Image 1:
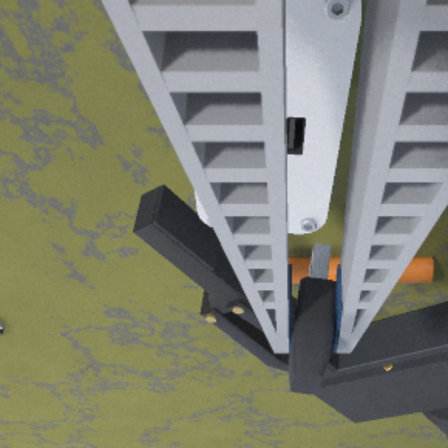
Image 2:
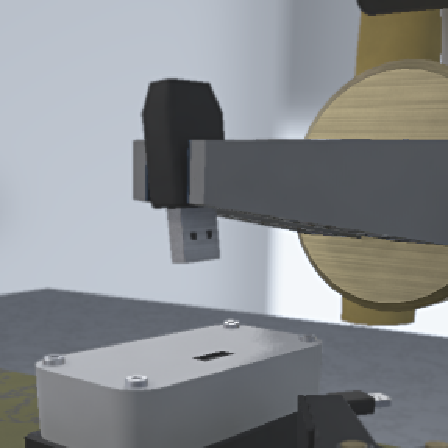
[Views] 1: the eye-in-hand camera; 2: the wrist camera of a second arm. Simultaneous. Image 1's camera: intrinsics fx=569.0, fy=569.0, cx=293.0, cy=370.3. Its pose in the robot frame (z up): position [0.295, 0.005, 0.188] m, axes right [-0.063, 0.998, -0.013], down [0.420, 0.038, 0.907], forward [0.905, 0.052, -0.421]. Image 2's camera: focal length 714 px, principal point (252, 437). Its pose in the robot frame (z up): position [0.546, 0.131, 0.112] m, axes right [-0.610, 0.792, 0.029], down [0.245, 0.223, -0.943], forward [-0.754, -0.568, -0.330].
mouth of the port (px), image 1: (295, 136)
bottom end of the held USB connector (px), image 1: (320, 256)
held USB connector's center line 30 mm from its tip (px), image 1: (309, 357)
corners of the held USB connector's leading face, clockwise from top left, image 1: (314, 242), (331, 244), (325, 270), (309, 267)
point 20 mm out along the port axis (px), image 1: (294, 196)
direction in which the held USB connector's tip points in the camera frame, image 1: [0.11, -0.92, 0.39]
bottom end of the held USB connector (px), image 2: (196, 261)
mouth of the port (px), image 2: (214, 355)
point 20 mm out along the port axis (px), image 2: (214, 279)
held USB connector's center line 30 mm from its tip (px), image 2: (183, 119)
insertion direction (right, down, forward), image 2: [-0.03, 0.94, 0.33]
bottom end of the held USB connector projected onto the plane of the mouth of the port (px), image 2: (196, 371)
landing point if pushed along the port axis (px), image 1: (319, 182)
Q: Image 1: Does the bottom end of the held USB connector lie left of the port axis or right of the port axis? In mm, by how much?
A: right, 7 mm
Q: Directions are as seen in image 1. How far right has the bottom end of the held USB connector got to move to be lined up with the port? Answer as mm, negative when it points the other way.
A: -7
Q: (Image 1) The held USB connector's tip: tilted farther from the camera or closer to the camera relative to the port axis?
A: closer
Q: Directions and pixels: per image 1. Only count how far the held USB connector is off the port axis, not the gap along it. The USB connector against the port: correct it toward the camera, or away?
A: toward the camera
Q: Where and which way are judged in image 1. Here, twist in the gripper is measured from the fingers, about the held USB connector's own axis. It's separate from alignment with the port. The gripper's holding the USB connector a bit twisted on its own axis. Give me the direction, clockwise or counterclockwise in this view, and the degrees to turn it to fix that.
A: Counterclockwise, 4°
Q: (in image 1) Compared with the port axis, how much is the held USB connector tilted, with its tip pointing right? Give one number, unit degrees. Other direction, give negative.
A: 6
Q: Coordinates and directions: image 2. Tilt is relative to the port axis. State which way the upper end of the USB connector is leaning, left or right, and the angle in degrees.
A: Left, 6 degrees
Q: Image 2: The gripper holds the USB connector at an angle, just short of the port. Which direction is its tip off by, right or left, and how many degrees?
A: Right, 6 degrees
